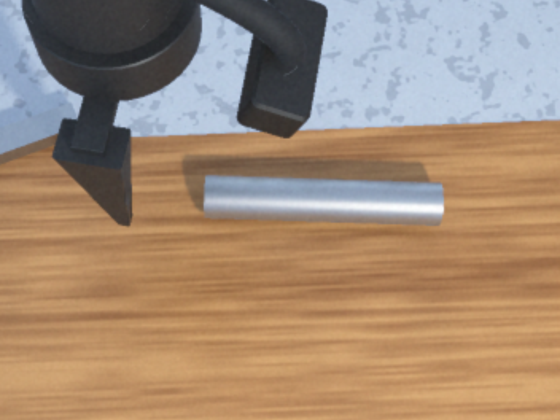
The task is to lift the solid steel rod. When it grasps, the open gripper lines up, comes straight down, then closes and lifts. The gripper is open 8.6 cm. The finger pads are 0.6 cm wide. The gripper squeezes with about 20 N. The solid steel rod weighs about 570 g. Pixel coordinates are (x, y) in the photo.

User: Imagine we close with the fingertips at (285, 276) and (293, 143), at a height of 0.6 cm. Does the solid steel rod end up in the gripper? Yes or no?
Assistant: Yes
